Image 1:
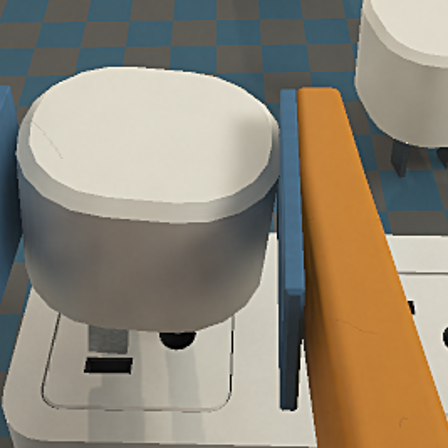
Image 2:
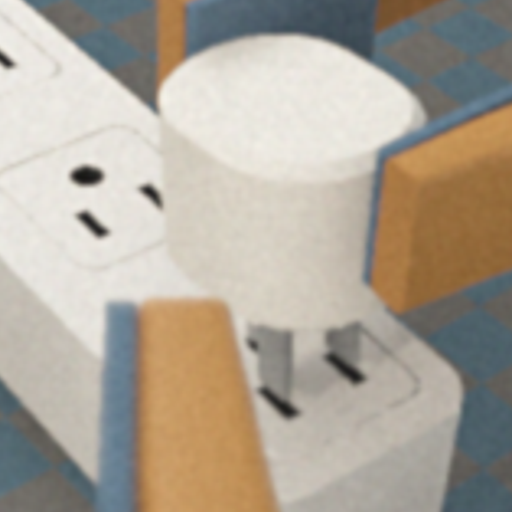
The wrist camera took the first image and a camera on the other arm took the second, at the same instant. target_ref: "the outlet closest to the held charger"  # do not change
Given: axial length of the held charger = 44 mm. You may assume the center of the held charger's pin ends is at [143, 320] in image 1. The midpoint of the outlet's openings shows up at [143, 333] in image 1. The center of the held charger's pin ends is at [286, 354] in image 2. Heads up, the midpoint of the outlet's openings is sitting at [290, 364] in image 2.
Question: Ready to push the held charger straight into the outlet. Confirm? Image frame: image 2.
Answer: Not yet. Tilt the held charger's top 4 degrees right and 4 degrees towards the camera, pivoting on its bottom. Move the held charger 0.7 mm right and 0.6 mm away from the camera. Then push it straight in.
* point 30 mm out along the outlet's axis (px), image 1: [129, 213]
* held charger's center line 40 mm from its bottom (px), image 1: [151, 151]
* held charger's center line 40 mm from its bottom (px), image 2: [290, 124]
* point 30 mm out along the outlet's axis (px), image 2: [306, 207]
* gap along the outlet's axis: 2.4 mm
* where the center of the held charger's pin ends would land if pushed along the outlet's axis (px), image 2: [285, 366]
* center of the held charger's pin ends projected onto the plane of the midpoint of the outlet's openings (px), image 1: [144, 328]
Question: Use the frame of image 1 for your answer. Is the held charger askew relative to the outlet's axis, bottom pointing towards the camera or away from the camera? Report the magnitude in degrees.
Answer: away, 1 degree
